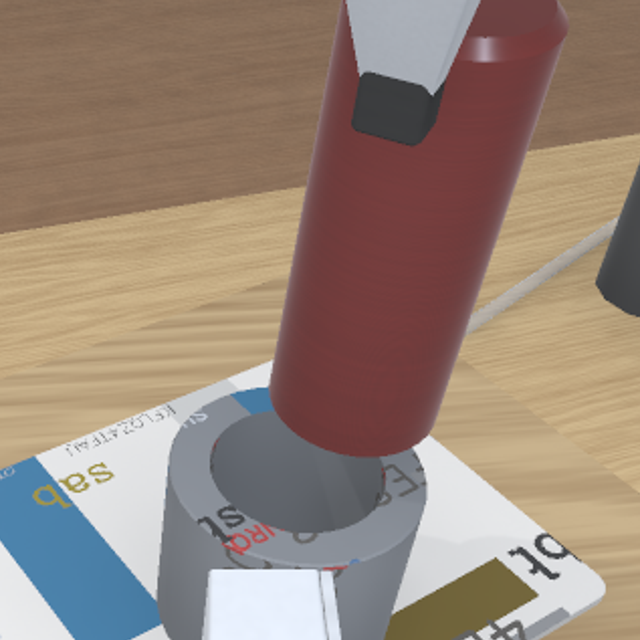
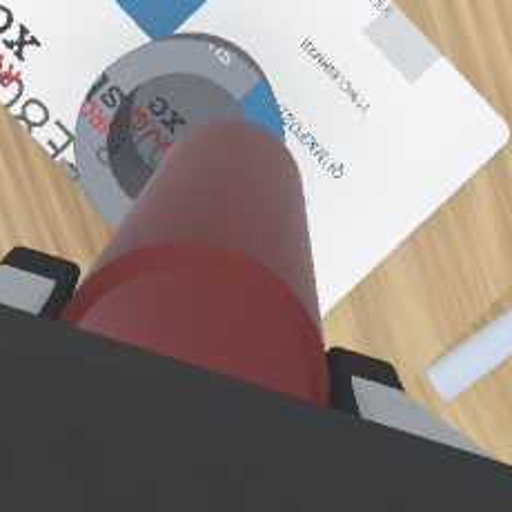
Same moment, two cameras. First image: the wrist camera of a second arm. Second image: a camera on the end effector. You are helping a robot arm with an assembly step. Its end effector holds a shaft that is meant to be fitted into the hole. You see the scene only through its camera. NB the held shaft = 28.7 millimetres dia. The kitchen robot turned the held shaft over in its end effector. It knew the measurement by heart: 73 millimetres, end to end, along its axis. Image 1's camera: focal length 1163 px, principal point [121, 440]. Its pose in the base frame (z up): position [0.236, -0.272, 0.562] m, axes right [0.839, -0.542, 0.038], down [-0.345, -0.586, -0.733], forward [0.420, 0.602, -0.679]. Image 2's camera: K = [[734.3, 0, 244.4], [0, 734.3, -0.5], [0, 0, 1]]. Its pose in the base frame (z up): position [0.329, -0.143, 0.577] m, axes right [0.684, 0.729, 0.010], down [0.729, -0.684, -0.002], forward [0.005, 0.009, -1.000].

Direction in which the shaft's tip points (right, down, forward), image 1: [-0.05, 0.70, 0.72]
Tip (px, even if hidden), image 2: [229, 189]
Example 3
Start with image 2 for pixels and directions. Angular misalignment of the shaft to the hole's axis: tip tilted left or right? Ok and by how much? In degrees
Right, 3°
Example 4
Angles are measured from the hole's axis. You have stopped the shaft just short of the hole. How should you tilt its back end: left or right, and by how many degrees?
Right, 3°
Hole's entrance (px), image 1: [297, 468]
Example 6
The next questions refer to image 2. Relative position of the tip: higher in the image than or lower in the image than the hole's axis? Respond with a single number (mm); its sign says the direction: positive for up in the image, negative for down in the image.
-7.4
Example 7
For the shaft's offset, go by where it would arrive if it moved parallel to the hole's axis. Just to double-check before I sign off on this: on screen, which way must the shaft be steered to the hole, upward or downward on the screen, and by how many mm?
Upward, 7.4 mm
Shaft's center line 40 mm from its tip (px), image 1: [401, 209]
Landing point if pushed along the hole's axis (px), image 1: [343, 434]
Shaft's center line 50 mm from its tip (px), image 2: [205, 295]
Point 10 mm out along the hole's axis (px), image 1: [306, 424]
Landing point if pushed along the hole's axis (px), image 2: [230, 181]
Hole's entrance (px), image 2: [179, 145]
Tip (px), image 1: [350, 404]
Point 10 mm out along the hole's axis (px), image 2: [175, 155]
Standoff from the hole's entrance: 6.9 mm
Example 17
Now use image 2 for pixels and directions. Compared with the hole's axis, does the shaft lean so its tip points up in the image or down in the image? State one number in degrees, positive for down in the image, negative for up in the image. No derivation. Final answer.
-1
